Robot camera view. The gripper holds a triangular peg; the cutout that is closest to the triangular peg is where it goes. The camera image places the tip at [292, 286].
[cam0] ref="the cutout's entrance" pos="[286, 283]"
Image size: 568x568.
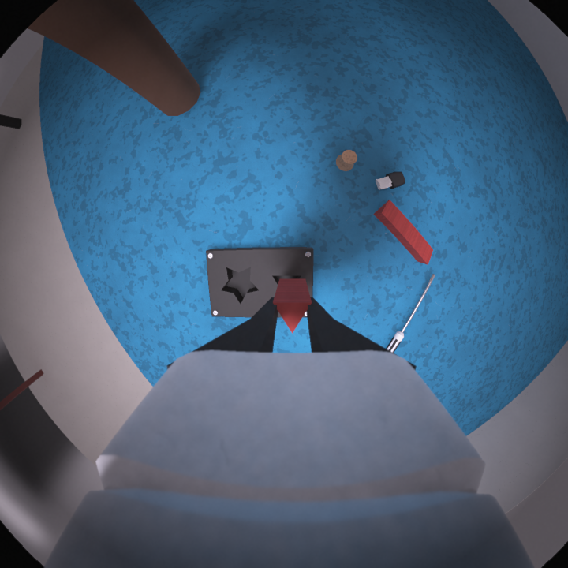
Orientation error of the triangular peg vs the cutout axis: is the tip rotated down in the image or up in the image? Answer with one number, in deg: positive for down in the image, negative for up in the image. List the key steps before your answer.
Tip at [292, 286]
50 mm back along its center line: [292, 300]
If it were straight, that would be at [292, 302]
The difference has a component of 1.8 px up in the image
At about 1.23 px/mm, that's 1.8 / 1.23 = 1.5 mm
Its tail end leans asin(1.5 / 50) = 2° that way, so its tip points down in the image
Answer: 2

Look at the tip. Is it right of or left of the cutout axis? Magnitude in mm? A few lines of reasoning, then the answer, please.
Tip at [292, 286], cutout at [286, 283]
Gap along the axis ≈ 10.0 mm
Pushed straight in, it lands at [292, 283]
Its miss has a component of 5.9 px right
Scale that way ≈ 0.98 px/mm
Offset = 5.9 / 0.98 = 6.0 mm
Answer: 6.0 mm right

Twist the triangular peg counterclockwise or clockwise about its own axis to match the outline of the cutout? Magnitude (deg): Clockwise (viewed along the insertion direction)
0 degrees

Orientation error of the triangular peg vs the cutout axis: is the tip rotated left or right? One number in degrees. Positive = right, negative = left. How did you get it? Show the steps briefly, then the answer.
Tip at [292, 286]
50 mm back along its center line: [292, 300]
If it were straight, that would be at [292, 302]
The difference has a component of 0.0 px left
At about 1.3 px/mm, that's 0.0 / 1.3 = 0.0 mm
Its tail end leans asin(0.0 / 50) = 0° that way
Answer: 0
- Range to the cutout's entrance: 23.7 cm
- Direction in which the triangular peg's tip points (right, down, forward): [0.00, -0.24, 0.97]
